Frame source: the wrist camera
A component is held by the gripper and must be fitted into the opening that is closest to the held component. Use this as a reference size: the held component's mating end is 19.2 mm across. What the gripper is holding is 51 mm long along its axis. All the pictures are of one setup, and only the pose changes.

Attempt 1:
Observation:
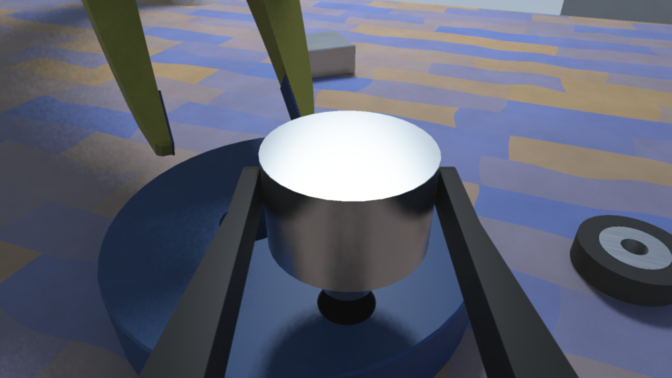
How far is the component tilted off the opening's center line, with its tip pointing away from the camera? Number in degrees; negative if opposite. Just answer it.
0.0

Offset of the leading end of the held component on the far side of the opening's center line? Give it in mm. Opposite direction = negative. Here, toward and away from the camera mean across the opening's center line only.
0

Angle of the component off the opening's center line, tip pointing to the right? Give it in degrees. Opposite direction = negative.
0.0

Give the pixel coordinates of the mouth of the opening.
x=346, y=301

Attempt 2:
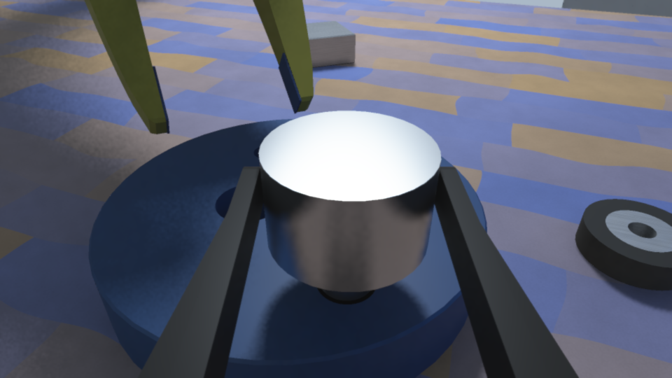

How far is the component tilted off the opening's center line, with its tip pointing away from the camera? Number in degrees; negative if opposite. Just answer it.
0.0

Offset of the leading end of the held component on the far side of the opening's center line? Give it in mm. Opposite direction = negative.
0

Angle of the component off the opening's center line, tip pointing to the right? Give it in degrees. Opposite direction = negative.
-0.2

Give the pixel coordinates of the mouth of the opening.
x=346, y=281

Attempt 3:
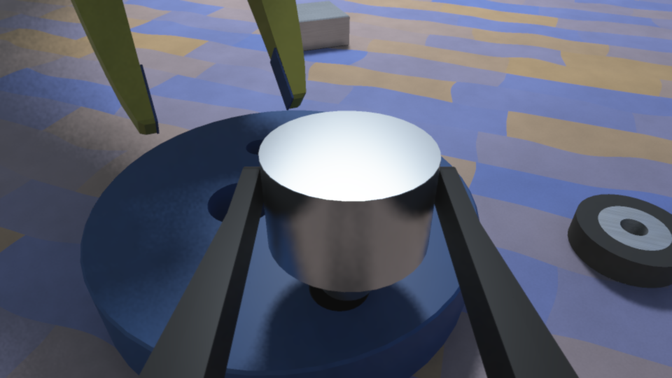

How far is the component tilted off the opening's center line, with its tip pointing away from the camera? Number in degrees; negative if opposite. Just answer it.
-3.4

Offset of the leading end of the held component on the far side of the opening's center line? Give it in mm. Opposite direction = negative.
1

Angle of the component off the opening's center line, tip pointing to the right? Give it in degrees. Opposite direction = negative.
0.4

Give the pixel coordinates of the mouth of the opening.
x=339, y=286

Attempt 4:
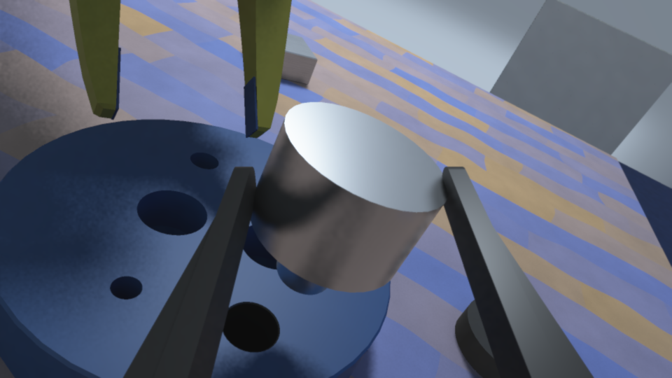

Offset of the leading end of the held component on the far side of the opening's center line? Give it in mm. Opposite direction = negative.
9

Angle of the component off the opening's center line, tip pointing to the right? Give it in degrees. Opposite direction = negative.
-2.0

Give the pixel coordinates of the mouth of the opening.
x=251, y=325

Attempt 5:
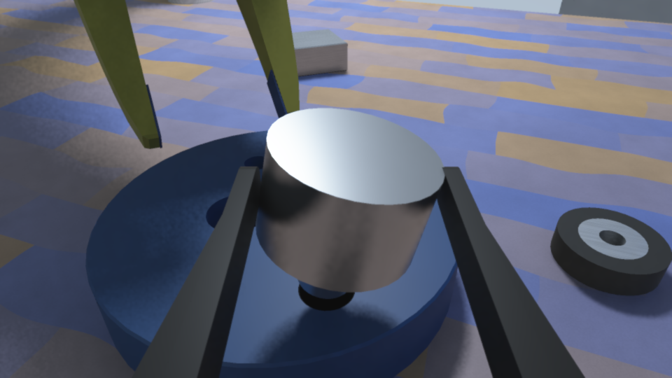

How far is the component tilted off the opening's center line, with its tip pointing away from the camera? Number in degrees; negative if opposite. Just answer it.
0.8

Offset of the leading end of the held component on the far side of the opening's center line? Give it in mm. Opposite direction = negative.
-6

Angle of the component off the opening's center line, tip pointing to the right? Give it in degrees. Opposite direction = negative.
-11.2

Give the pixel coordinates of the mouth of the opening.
x=326, y=288

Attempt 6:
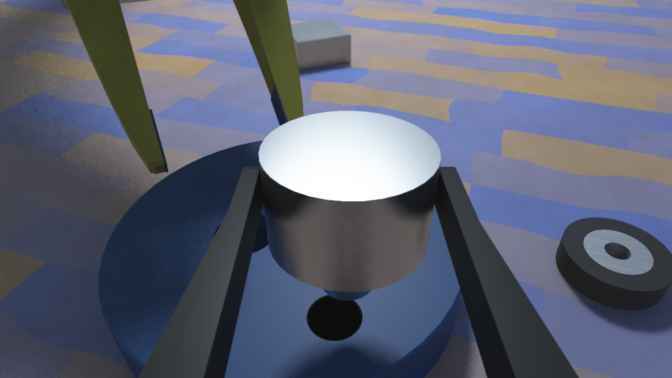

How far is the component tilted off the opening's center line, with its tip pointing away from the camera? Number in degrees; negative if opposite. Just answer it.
-3.7

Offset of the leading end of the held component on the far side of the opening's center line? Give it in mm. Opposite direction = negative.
-1

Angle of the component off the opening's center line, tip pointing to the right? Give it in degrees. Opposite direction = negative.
-1.1

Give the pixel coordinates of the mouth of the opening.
x=334, y=316

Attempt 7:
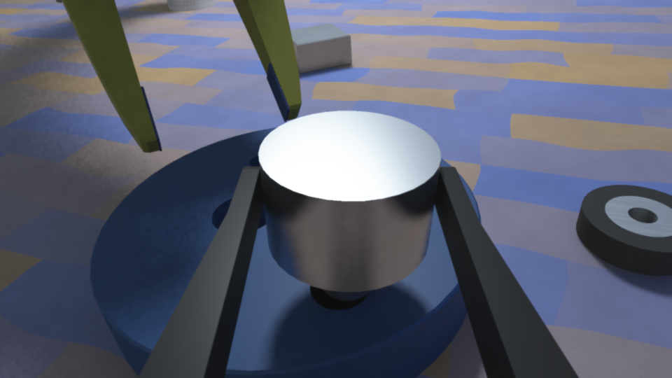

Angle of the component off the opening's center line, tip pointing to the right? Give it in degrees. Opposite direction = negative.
-4.1

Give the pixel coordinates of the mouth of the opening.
x=339, y=286

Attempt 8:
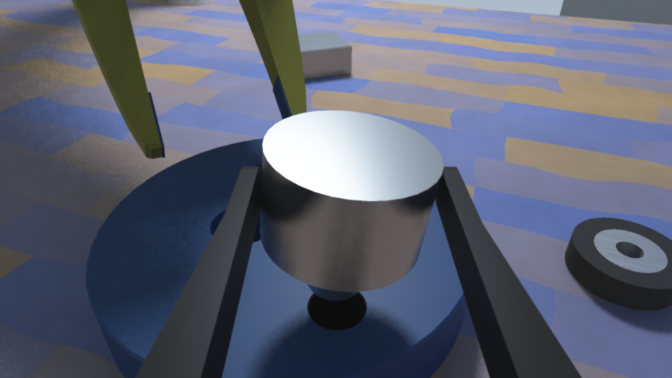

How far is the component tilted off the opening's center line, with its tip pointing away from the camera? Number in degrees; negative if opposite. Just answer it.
-0.4

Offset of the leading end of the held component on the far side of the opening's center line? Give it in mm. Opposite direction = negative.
2

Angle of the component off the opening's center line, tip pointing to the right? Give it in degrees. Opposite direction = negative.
-6.4

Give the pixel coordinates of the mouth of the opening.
x=337, y=306
